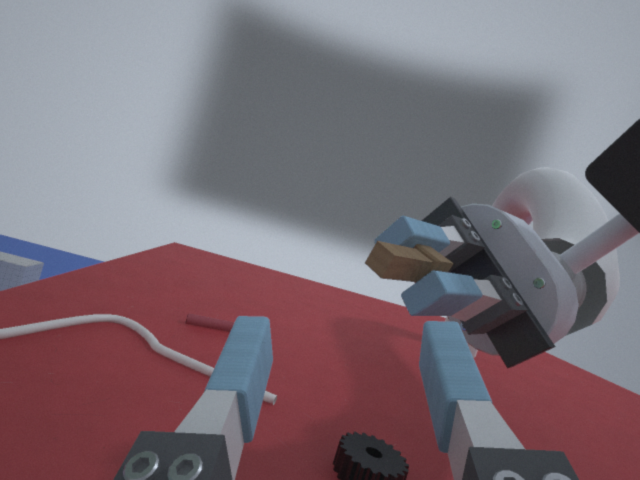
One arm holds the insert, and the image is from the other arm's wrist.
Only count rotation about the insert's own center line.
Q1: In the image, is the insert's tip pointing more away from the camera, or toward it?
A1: Toward

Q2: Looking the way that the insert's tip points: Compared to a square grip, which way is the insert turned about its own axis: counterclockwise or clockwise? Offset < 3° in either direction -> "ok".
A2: Clockwise

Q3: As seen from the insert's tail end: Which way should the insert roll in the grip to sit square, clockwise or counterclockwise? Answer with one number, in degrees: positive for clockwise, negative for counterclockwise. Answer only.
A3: -22

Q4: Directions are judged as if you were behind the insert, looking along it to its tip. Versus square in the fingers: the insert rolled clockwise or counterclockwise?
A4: Clockwise

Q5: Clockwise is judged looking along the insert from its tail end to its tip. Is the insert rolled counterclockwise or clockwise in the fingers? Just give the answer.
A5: Clockwise
